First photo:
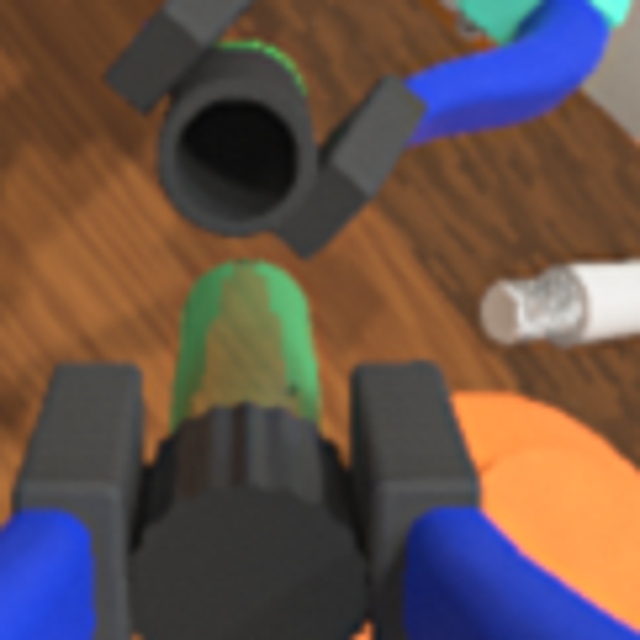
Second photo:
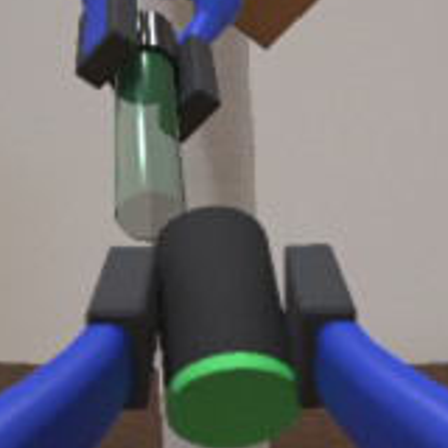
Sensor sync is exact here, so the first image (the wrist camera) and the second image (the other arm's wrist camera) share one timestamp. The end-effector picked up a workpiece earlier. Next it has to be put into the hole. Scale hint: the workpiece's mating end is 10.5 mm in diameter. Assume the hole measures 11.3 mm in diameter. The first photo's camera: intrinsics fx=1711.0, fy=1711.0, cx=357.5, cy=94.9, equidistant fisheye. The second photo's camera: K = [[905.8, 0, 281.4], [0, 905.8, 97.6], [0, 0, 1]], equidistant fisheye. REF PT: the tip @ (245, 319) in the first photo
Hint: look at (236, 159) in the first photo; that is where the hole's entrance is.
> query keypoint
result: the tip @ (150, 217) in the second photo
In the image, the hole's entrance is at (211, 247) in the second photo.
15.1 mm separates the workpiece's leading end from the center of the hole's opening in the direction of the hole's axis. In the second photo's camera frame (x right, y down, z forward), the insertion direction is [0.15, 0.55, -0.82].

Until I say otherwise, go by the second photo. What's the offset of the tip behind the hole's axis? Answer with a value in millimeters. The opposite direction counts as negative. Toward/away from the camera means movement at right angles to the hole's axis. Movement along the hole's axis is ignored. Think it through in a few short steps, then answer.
Tip at (150, 217), hole at (211, 247)
Gap along the axis ≈ 15.1 mm
Pushed straight in, it lands at (155, 291)
Its miss has a component of 38.6 px away from the viewer
Scale that way ≈ 5.56 px/mm
Offset = 38.6 / 5.56 = 6.9 mm
=> 6.9
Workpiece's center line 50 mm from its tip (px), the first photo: (247, 582)
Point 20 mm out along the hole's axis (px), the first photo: (235, 210)
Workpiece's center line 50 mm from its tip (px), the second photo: (142, 44)
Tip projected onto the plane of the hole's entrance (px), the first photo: (245, 271)
